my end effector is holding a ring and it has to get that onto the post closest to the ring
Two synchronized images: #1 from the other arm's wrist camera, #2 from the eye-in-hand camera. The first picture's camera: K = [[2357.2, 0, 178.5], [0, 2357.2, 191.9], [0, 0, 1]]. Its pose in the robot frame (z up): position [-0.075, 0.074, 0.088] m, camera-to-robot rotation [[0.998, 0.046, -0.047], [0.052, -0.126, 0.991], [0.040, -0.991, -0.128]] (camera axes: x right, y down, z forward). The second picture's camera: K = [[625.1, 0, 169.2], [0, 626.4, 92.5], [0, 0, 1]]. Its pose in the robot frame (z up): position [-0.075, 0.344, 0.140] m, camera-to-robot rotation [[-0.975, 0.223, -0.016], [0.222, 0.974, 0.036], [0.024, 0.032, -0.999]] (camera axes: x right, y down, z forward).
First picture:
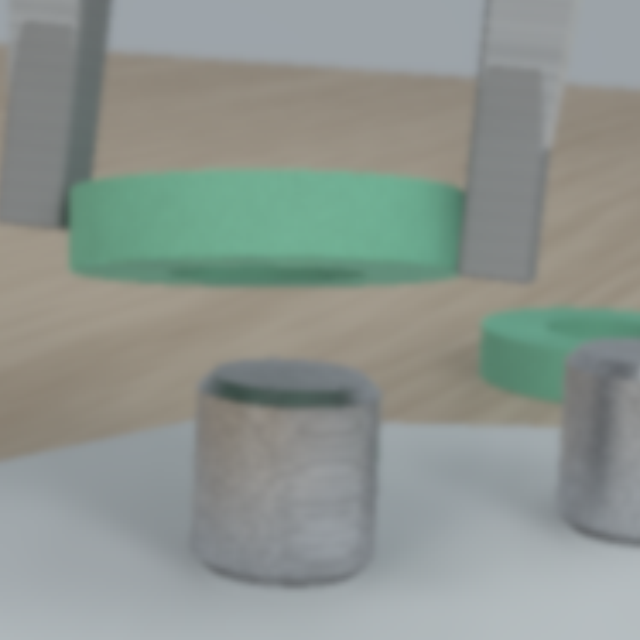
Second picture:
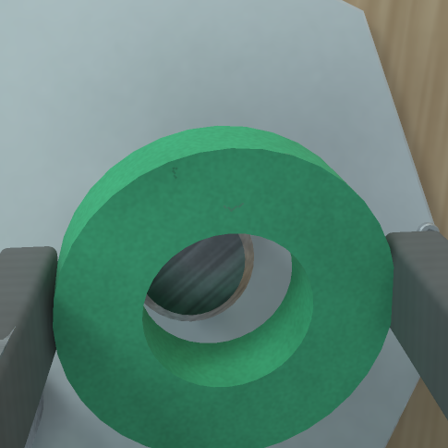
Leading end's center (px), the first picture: [266, 273]
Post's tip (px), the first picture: [290, 374]
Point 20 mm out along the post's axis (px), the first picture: [297, 224]
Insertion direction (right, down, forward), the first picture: [-0.04, 0.99, 0.13]
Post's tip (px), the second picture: [190, 260]
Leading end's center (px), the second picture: [215, 275]
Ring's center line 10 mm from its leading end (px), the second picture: [228, 310]
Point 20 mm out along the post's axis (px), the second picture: [197, 299]
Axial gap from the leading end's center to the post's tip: 13.3 mm
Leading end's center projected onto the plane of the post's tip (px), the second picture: [208, 251]
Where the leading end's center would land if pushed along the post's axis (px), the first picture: [262, 373]
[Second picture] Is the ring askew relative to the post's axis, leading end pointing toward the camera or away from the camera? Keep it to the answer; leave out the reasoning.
Toward
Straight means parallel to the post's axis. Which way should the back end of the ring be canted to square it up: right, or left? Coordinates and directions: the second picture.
It should be canted left.
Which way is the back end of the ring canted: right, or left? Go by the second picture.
It's canted right.
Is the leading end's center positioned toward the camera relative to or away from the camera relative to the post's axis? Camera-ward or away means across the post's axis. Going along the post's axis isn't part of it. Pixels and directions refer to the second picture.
Toward
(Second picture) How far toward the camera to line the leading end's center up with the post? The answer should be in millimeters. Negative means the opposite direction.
-0.8
